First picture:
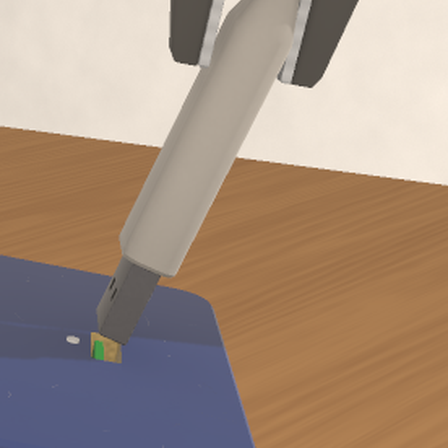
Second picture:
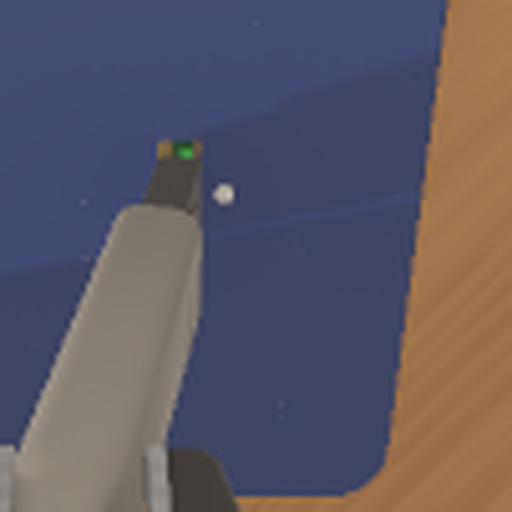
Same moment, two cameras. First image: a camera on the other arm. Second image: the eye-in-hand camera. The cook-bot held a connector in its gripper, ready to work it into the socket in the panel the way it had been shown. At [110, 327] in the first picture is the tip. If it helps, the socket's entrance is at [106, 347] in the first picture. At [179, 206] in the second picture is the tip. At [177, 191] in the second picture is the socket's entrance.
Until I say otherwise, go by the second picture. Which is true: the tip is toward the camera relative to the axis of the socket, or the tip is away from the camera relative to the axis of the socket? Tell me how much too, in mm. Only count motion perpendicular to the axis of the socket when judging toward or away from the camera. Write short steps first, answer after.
The second picture: tip at [179, 206], socket at [177, 191]
The first picture: tip at [110, 327], socket at [106, 347]
Let g be the gap along the axis, d the offset away from the second picture's camera, and s the offset to the right in the second picture
s ≈ 0.0 mm
In the second picture it looks 1.6 mm out along the axis: 0.5 g + 0.87 d = 1.6
In the first picture it looks 3.0 mm out along the axis: 0.95 g + 0.31 d - 0.08 s = 3.0
Solving: g = 3.1 mm, d = 0.0 mm
Final answer: 0.0 mm
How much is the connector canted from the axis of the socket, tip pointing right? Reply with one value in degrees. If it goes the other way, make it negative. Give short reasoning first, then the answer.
Tip at [179, 206]
30 mm back along its center line: [119, 380]
If it were straight, that would be at [203, 386]
The difference has a component of 82.2 px left
At about 11.6 px/mm, that's 82.2 / 11.6 = 7.1 mm
Its rear end leans asin(7.1 / 30) = 14° that way, so its tip points right
Final answer: +14
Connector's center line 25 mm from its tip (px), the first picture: [184, 178]
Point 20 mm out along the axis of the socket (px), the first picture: [133, 220]
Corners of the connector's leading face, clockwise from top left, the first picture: [95, 309], [121, 321], [125, 346], [98, 334]
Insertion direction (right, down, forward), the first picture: [-0.18, 0.92, 0.36]
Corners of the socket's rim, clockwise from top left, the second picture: [158, 140], [202, 141], [195, 241], [152, 240]
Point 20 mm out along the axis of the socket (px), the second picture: [191, 297]
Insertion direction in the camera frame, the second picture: [-0.01, -0.36, 0.93]
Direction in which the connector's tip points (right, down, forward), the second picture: [0.23, -0.35, 0.91]
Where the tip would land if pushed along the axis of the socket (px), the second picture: [177, 191]
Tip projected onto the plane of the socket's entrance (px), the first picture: [106, 347]
